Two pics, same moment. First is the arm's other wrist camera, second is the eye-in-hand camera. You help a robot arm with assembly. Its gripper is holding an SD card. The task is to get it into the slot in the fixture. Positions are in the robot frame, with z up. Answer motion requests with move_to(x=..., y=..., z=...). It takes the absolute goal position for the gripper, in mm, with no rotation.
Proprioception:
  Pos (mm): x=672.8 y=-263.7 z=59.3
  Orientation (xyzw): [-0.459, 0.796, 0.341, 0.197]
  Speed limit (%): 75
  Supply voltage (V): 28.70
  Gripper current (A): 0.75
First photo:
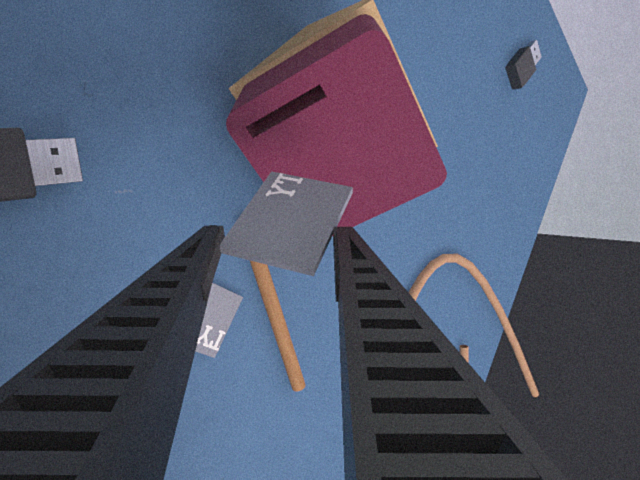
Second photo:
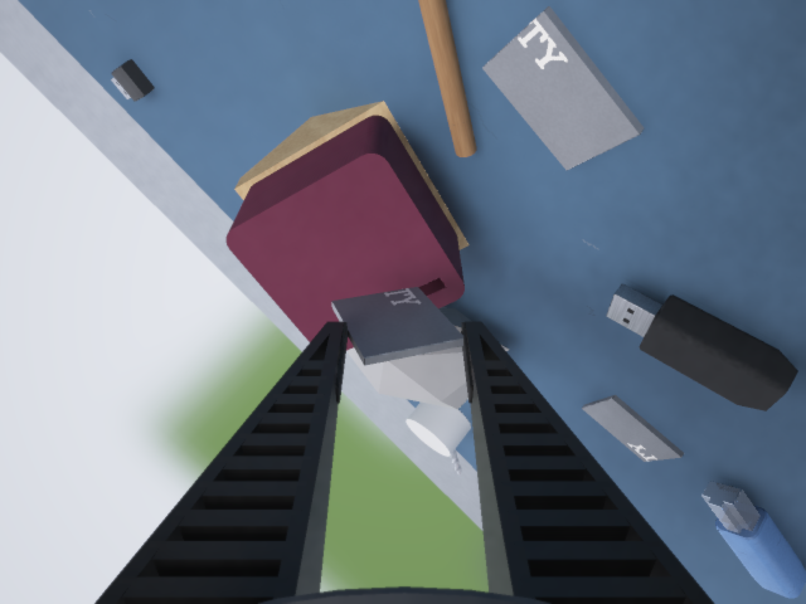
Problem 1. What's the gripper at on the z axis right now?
59.3
